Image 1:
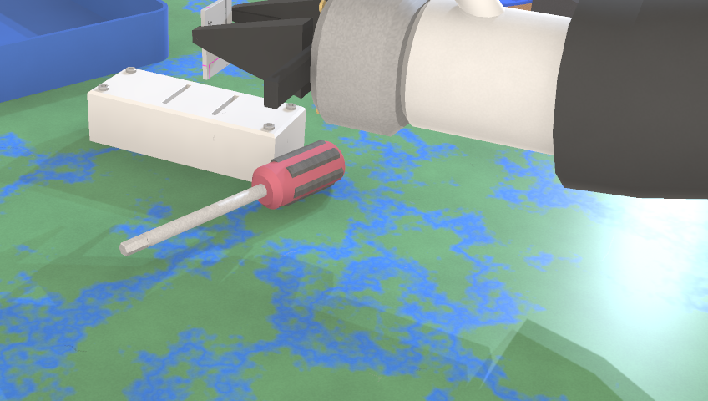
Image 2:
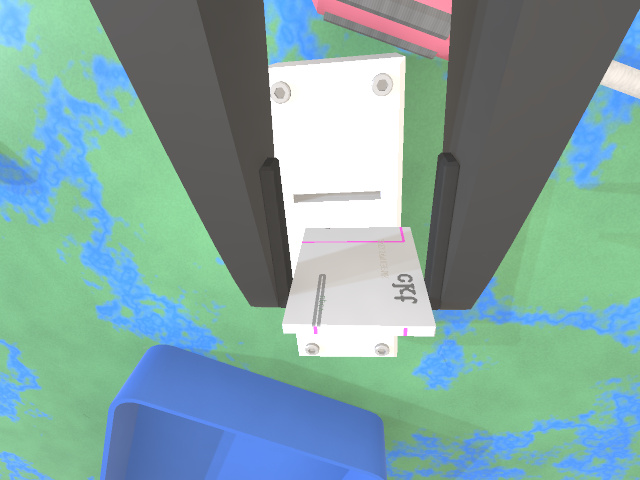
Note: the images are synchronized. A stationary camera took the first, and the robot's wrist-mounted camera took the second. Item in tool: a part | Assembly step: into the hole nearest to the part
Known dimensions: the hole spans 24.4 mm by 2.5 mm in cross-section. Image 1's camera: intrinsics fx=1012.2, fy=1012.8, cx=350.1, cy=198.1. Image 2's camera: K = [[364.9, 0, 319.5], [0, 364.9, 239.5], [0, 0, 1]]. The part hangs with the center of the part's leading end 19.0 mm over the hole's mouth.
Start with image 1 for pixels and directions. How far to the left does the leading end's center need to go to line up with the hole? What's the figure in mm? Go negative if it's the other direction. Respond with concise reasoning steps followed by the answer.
Leading end at (218,70), hole at (224,104)
Gap along the axis ≈ 19.0 mm
Pushed straight in, it lands at (217,108)
Its miss has a component of 7.1 px to the left
Scale that way ≈ 2.18 px/mm
Offset = 7.1 / 2.18 = 3.3 mm
Answer: -3.3
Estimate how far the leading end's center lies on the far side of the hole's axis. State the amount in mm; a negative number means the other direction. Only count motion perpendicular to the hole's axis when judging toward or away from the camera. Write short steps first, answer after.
Image 1: leading end at (218,70), hole at (224,104)
Image 2: leading end at (357,230), hole at (336,197)
Let g be the gap along the axis, d the offset away from image 1's camera, and s the offset to the right in image 1
s ≈ -3.3 mm
In image 1 it looks 15.3 mm out along the axis: 0.91 g + 0.42 d = 15.3
In image 2 it looks 5.7 mm across the axis (right is positive): -0.8 d - 0.6 s = 5.7
Solving: g = 19.0 mm, d = -4.6 mm
Answer: -4.6
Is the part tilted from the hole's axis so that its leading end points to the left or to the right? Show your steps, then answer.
Leading end at (218,70)
30 mm back along its center line: (216,6)
If it were straight, that would be at (218,6)
The difference has a component of 2.3 px to the left
At about 2.31 px/mm, that's 2.3 / 2.31 = 1.0 mm
Its rear end leans asin(1.0 / 30) = 2° that way, so its leading end points to the right
Answer: Right
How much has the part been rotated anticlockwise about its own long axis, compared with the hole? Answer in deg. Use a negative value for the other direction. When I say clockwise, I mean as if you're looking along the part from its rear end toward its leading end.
-2
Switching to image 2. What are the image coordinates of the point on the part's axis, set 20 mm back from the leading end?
(357,284)
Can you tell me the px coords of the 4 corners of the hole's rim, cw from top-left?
(293,194), (381,191), (381,199), (294,203)
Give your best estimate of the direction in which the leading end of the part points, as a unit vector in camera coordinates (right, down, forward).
[0.08, -0.51, 0.85]
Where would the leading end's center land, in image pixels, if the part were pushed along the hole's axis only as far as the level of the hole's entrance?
(357,199)
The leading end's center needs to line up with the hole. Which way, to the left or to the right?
Left
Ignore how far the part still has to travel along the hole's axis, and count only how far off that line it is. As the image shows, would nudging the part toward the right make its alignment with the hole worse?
Yes
